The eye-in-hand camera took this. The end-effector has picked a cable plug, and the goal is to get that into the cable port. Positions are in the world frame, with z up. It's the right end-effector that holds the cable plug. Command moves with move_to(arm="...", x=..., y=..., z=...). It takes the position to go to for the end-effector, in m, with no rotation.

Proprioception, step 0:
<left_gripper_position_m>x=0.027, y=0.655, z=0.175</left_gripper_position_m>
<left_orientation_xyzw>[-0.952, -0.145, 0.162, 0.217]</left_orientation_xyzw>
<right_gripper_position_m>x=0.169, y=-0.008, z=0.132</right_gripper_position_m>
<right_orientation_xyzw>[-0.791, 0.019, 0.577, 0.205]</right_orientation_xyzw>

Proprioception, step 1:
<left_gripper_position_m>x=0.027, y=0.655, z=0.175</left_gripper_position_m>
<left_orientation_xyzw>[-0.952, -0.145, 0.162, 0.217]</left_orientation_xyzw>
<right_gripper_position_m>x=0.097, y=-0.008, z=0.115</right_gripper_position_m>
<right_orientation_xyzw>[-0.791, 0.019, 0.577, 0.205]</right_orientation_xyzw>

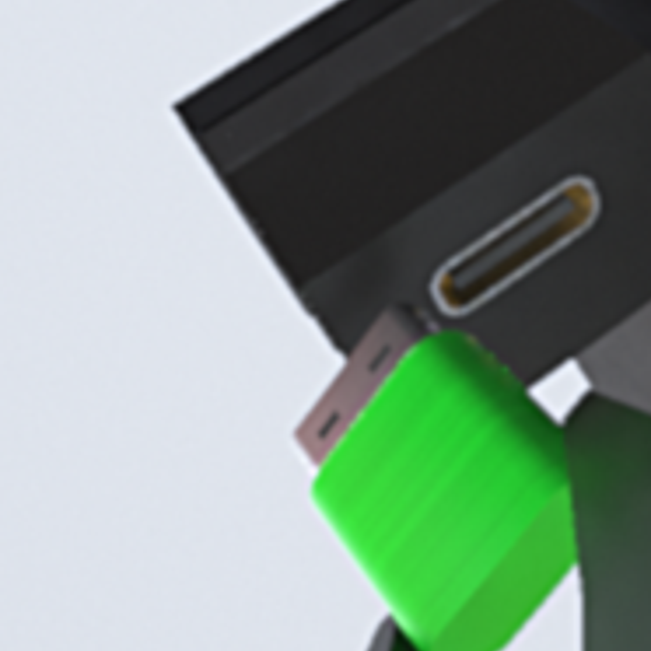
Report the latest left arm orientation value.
[-0.952, -0.145, 0.162, 0.217]
